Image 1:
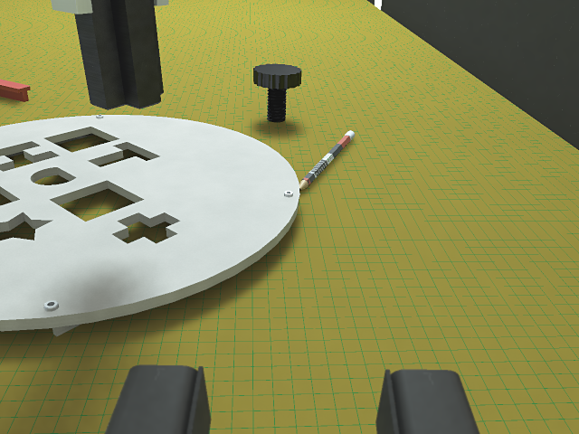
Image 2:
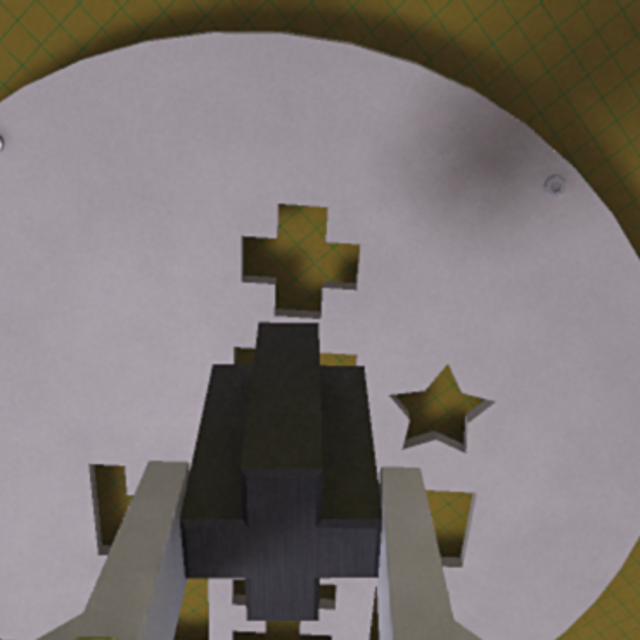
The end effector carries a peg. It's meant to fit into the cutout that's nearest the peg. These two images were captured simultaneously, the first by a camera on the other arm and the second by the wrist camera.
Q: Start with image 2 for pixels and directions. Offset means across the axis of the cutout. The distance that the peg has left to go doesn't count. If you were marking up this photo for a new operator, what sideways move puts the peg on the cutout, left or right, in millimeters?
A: Left, 0.9 mm

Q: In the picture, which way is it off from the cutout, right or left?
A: right

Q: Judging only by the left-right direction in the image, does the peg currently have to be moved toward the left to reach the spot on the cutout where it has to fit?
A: Yes

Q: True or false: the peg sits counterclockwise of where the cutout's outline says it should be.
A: True.

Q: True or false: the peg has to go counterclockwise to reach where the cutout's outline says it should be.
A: False.

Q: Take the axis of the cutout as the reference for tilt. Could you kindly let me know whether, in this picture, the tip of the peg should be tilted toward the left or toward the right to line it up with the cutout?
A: The tip should be tilted toward the right.

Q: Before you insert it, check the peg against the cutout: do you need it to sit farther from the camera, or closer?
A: Closer

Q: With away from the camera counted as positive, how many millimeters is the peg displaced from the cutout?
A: 4.4 mm
